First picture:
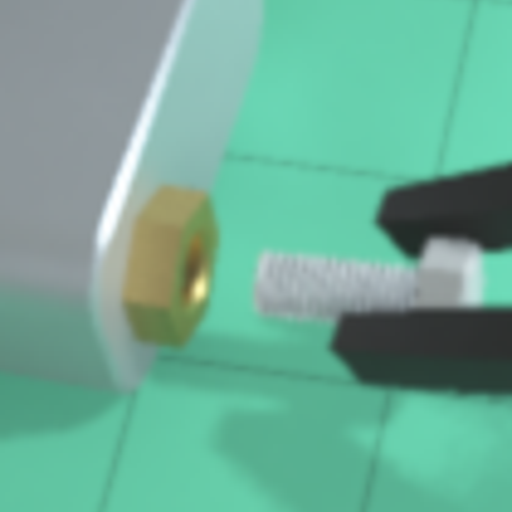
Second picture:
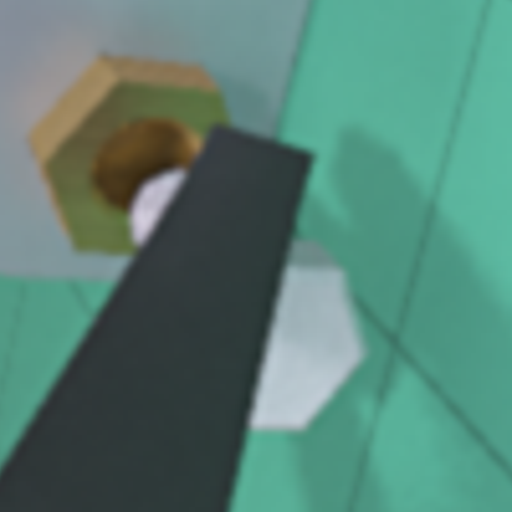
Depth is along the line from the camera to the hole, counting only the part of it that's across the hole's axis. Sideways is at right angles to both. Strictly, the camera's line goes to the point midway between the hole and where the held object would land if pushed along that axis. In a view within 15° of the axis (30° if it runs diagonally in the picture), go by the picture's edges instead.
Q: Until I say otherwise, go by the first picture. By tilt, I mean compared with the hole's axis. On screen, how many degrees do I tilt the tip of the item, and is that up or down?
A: 4°, up
